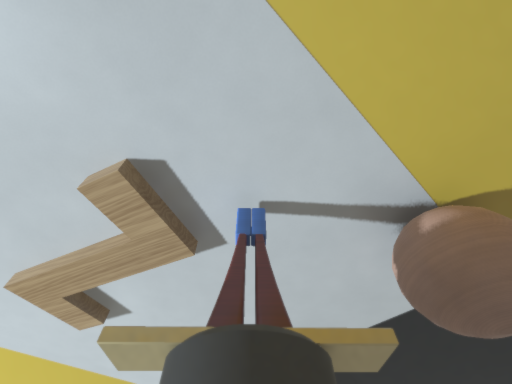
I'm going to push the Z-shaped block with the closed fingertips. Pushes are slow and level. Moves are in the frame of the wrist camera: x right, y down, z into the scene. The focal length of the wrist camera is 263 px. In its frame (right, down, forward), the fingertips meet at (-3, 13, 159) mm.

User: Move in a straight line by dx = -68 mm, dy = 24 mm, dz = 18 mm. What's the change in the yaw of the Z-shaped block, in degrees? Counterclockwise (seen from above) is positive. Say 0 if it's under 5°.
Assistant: 0

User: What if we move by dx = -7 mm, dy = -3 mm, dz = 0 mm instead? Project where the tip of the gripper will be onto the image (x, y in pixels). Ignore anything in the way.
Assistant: (239, 209)
